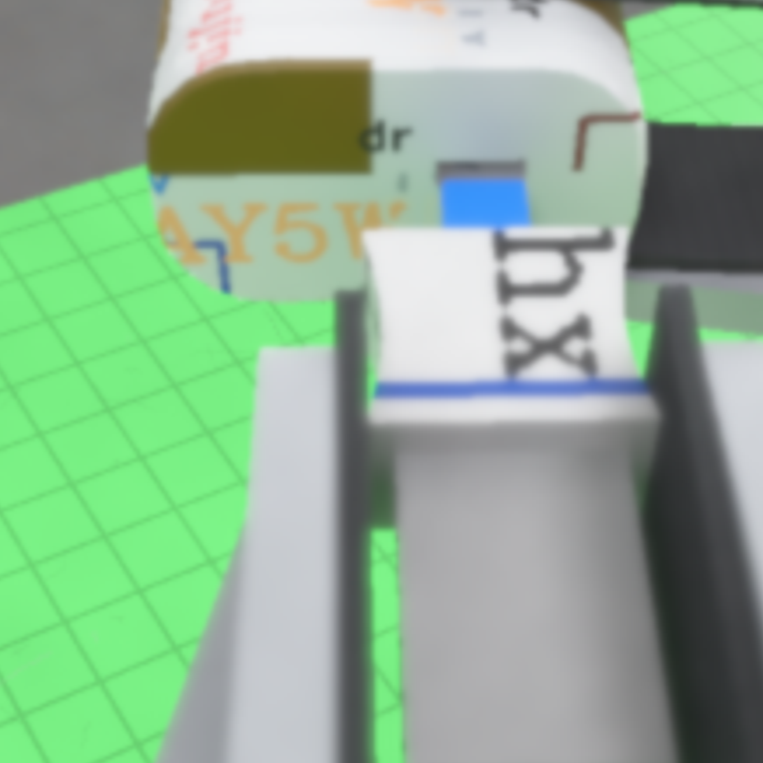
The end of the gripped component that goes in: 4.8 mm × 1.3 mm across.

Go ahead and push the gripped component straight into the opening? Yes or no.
Yes. It's lined up and straight, so guide it straight in.
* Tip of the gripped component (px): [482, 188]
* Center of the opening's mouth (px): [481, 172]
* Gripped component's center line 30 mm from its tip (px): [521, 607]
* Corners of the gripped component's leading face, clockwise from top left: [441, 180], [524, 179], [523, 196], [441, 197]
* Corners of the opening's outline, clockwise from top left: [436, 161], [527, 160], [525, 184], [435, 185]
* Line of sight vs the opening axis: 39 degrees
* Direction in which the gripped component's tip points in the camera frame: [-0.03, -0.78, 0.62]
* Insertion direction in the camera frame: [-0.03, -0.78, 0.62]
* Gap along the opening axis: 0.14 cm
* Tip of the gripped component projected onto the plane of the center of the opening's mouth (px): [481, 172]
